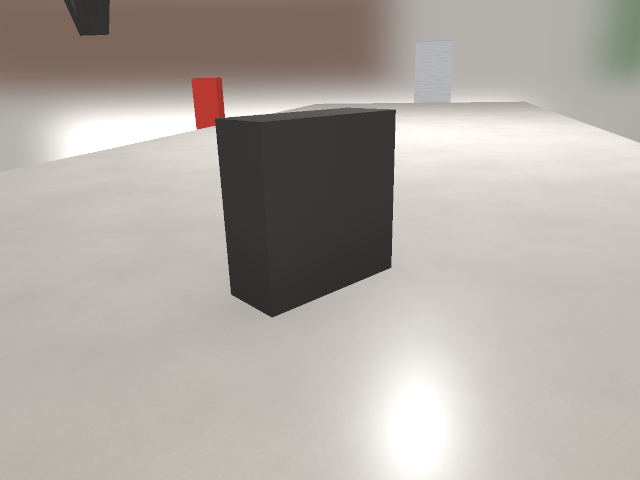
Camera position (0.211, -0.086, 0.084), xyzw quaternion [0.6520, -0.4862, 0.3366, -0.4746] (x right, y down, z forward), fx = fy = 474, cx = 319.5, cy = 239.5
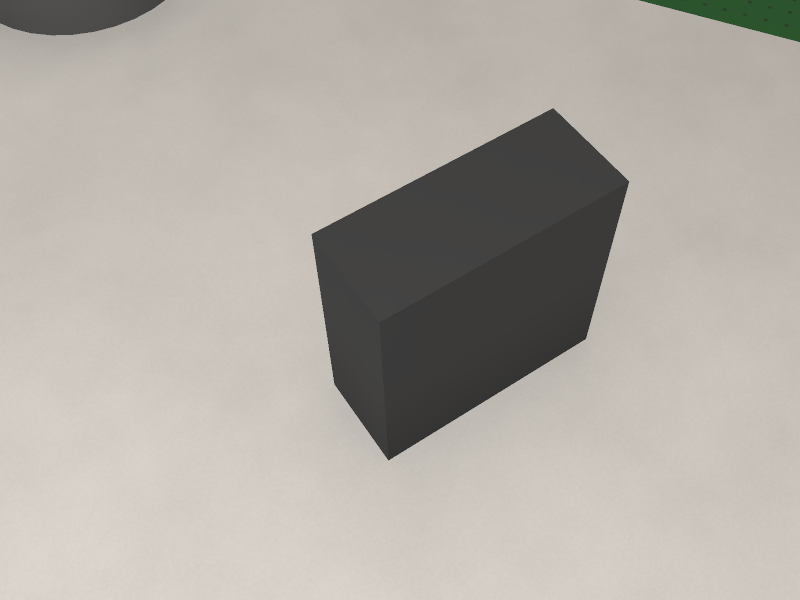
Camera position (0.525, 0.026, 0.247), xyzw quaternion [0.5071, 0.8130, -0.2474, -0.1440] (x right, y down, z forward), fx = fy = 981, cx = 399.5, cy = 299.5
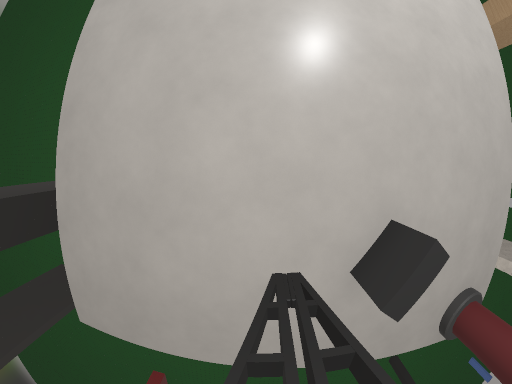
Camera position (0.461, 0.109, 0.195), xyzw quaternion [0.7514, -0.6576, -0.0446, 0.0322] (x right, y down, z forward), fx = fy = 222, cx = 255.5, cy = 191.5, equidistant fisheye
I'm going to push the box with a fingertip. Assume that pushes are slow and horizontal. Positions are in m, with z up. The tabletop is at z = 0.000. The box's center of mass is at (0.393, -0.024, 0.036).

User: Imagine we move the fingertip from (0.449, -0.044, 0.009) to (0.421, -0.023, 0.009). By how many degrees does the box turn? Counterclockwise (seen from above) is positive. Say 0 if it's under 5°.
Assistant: 20
